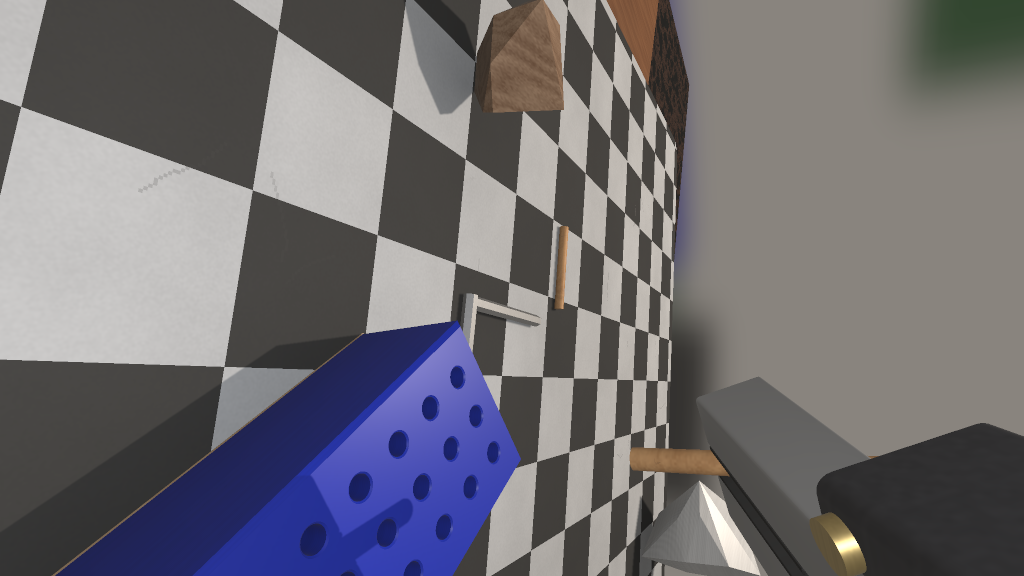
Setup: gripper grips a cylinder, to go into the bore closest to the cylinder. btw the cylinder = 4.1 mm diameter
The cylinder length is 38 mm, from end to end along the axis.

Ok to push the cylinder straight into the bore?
Yes. It's lined up and straight, so push it straight in.
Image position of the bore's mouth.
(493, 452)
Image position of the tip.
(633, 458)
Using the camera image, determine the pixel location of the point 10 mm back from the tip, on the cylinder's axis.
(688, 461)
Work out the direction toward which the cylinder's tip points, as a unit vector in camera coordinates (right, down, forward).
[-0.83, 0.14, 0.54]
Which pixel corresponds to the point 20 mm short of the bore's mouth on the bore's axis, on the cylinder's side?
(574, 455)
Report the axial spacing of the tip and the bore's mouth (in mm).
32.3
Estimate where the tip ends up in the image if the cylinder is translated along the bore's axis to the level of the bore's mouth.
(493, 453)
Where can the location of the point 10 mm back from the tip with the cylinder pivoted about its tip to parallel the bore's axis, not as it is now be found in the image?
(688, 461)
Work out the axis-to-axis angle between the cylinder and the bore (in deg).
1
